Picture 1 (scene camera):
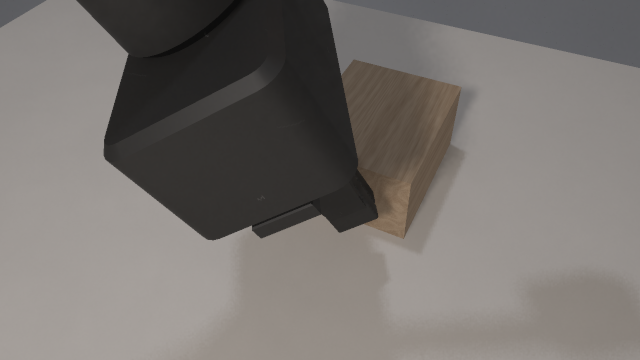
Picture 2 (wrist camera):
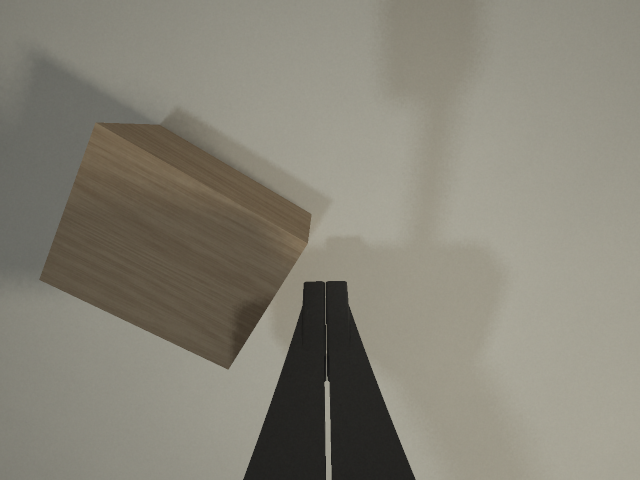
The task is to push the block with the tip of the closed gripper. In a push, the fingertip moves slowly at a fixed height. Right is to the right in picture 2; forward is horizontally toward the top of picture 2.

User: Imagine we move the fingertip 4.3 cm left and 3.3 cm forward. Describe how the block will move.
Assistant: It slides, and turns counterclockwise by about 30° (seen from above).

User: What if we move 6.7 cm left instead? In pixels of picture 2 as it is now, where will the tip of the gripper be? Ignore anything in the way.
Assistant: [154, 295]
